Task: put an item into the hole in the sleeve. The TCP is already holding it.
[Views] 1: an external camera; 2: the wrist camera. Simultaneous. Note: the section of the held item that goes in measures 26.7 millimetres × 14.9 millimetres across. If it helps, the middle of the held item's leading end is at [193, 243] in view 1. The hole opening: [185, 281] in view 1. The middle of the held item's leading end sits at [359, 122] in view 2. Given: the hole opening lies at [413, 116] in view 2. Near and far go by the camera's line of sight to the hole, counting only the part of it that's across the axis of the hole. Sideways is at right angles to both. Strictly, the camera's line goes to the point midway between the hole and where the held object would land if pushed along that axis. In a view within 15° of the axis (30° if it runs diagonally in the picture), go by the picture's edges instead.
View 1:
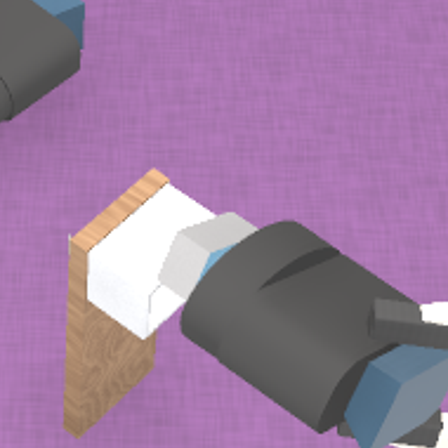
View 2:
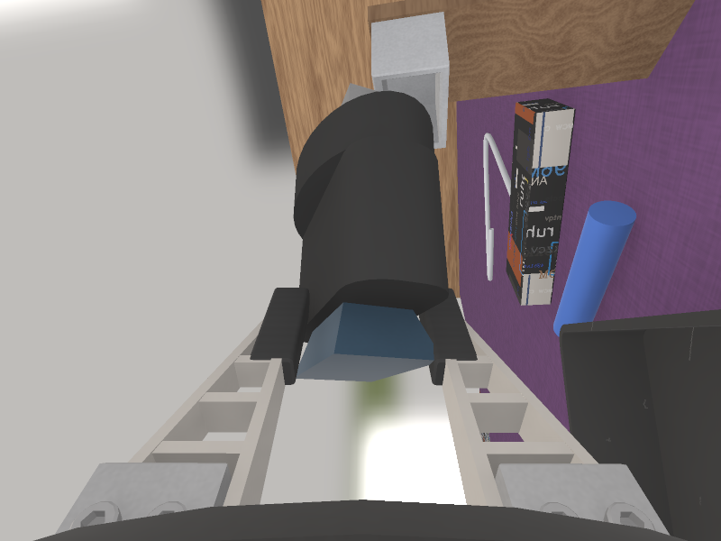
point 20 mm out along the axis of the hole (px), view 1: [244, 323]
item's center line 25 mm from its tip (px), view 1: [269, 296]
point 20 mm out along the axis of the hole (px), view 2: [416, 173]
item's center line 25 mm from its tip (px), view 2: [358, 194]
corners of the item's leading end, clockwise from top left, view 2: [350, 83], [399, 97], [367, 154], [325, 144]
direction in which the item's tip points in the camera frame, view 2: [0.00, -0.93, 0.38]
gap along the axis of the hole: 0.7 mm
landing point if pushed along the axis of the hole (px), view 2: [359, 120]
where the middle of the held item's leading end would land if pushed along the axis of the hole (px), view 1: [190, 242]
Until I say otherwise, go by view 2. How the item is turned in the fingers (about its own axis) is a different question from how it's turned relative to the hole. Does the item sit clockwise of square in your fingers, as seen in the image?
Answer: Yes
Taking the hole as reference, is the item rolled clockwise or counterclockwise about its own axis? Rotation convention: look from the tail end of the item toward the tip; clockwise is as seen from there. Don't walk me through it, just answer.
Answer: clockwise
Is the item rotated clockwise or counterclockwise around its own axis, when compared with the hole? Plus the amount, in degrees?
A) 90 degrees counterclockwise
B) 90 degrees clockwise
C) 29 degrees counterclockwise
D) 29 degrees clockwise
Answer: D
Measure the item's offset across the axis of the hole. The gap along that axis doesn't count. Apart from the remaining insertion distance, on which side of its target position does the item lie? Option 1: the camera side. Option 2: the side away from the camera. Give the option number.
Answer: 2
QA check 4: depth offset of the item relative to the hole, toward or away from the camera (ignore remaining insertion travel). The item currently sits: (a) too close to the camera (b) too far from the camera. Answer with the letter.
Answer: b
